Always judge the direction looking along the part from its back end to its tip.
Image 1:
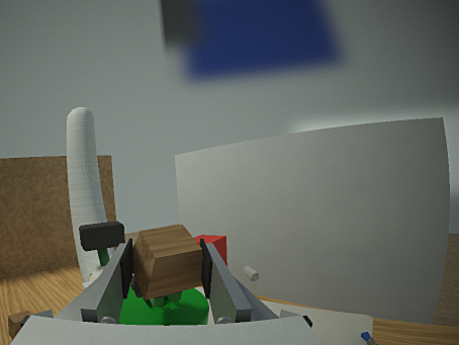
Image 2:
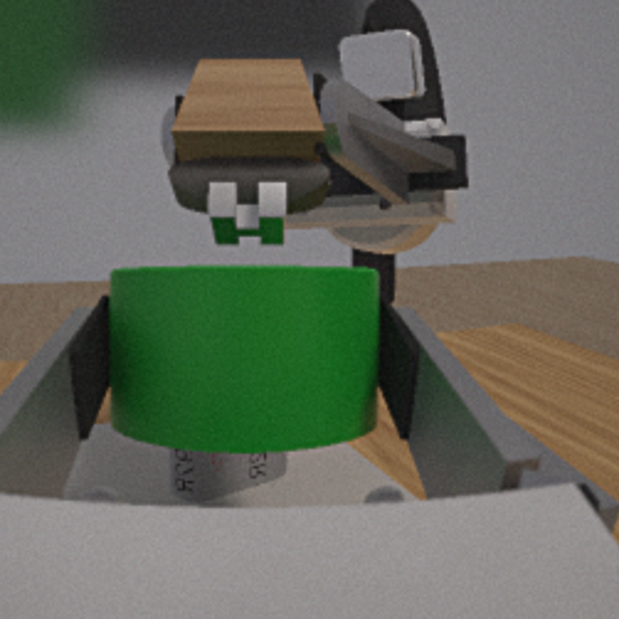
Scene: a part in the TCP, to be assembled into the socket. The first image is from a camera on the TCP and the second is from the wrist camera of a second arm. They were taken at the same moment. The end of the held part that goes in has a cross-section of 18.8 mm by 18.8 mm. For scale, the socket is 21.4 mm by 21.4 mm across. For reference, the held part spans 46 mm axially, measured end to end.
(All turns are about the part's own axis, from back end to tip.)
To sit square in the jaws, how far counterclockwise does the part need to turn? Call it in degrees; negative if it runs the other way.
-23
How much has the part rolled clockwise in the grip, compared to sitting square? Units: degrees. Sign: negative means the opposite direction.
-23
